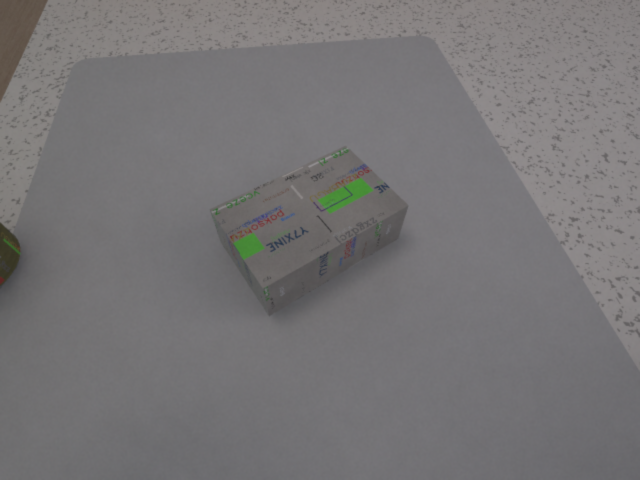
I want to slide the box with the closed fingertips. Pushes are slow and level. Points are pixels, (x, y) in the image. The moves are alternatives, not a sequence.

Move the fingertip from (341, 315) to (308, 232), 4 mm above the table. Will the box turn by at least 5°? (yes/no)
no

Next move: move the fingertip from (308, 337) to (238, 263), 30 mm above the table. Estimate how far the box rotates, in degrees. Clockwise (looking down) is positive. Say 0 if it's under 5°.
20

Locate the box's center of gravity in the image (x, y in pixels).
(310, 224)
